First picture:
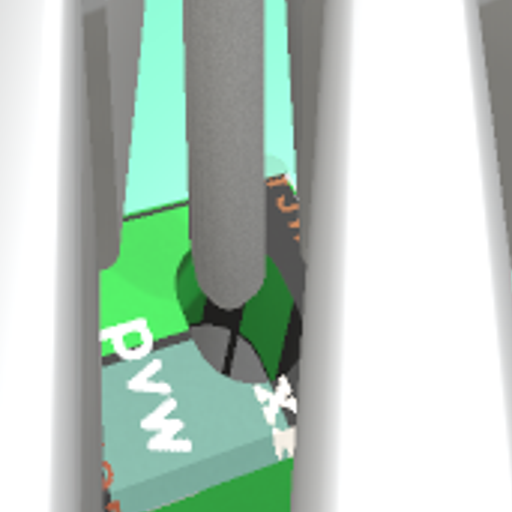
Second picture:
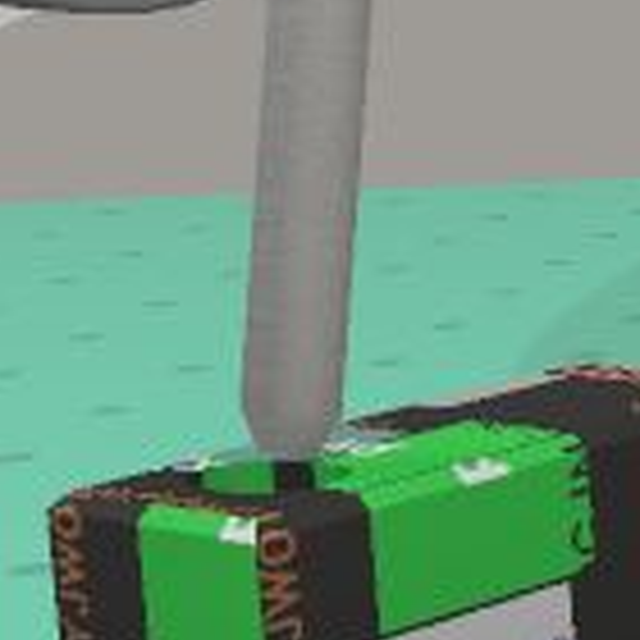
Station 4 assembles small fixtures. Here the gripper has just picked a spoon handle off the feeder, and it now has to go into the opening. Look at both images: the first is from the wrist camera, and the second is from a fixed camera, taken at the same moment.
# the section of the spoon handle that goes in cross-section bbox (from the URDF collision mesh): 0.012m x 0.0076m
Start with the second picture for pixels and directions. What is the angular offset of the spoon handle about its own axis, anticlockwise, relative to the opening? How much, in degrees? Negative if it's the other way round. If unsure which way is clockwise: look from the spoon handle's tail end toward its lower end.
-13
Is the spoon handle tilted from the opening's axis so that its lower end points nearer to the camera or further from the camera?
nearer
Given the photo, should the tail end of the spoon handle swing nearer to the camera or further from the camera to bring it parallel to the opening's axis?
nearer
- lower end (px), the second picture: (287, 451)
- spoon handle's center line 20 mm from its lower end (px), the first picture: (224, 140)
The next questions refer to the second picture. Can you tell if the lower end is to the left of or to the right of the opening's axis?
right
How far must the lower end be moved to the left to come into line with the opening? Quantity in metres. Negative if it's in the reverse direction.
0.0020
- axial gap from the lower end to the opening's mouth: 0.0023 m
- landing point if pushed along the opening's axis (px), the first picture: (223, 293)
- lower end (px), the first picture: (226, 278)
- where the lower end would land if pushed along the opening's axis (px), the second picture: (289, 475)
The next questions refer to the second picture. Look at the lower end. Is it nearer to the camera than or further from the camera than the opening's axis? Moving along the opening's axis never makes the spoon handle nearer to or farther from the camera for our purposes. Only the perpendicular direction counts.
nearer
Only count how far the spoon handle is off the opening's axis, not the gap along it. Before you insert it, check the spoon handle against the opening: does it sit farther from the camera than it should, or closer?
Closer
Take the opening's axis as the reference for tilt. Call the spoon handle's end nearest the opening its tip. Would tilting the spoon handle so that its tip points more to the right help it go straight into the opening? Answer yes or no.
yes
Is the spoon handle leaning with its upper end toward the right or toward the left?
Its upper end is leaning toward the right.
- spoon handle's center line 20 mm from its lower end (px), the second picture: (302, 242)
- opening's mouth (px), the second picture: (268, 475)
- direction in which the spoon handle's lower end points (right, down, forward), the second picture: [-0.08, 1.00, 0.03]
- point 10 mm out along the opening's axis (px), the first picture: (253, 238)
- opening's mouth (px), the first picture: (238, 306)
